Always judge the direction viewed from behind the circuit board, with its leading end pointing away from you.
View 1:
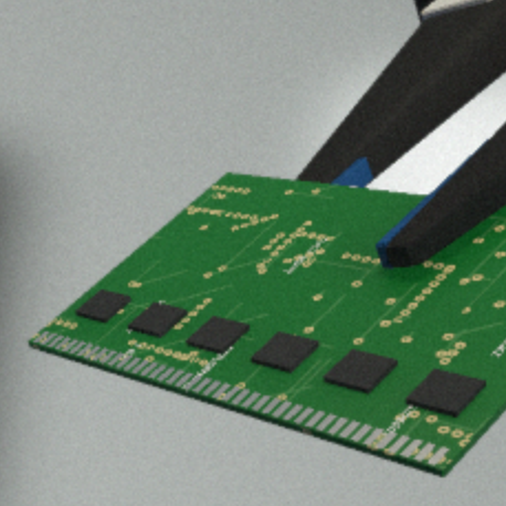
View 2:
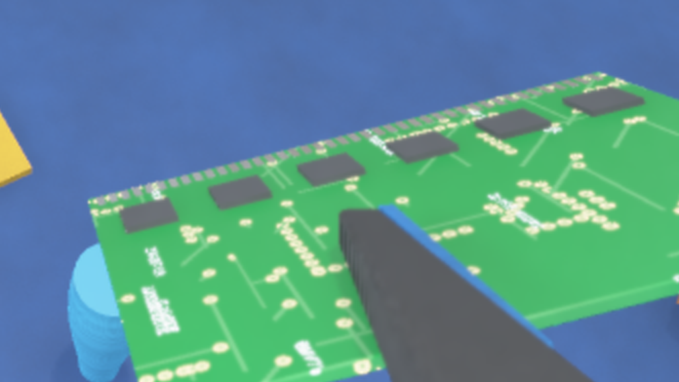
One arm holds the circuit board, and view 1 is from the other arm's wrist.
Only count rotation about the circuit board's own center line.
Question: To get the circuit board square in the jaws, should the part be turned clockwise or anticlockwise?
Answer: Clockwise
